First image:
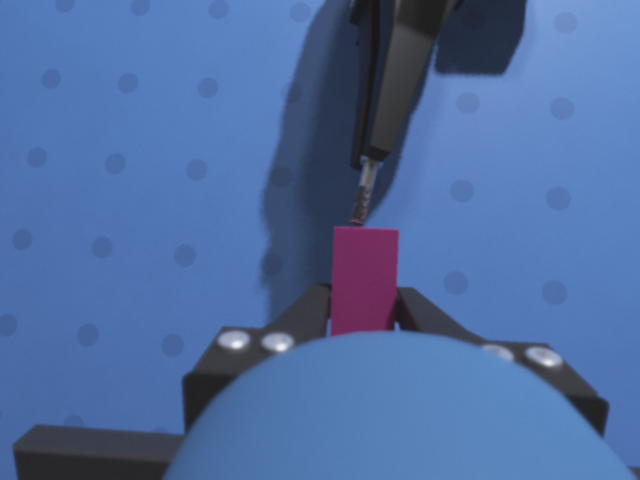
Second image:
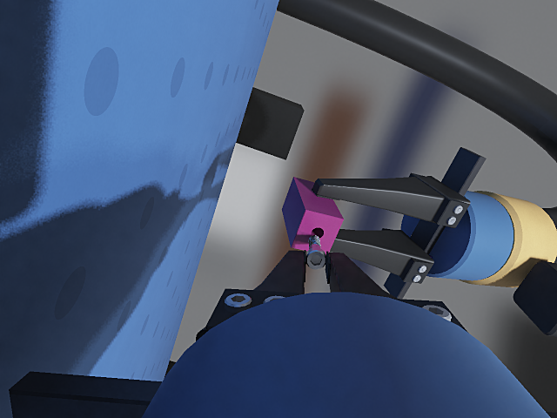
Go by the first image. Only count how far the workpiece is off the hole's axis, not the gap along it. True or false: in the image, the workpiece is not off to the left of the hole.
False
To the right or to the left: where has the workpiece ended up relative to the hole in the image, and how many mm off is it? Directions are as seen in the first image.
To the left, 3.8 mm
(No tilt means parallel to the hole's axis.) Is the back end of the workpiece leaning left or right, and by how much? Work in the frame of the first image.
Right, 10.9°
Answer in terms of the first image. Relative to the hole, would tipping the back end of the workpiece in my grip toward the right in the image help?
No
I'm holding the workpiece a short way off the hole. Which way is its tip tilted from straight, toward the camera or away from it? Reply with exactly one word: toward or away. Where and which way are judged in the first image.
toward
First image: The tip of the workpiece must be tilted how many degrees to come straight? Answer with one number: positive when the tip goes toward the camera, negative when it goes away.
-14.6°
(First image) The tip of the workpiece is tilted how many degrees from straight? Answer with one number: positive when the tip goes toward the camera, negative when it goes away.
+14.6°
